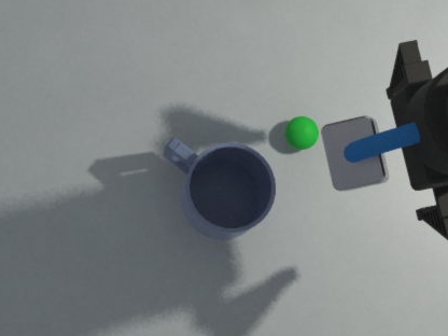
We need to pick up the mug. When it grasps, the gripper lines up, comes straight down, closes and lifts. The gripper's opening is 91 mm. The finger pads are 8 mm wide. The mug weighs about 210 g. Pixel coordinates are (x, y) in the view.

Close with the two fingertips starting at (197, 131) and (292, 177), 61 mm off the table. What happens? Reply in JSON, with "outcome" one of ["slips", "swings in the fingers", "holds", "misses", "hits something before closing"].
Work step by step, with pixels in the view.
Way in: clear.
The fingers overlap it by 27 mm from their tips.
They meet a corner or a slope.
That's too steep for friction to hold.
Answer: {"outcome": "slips"}
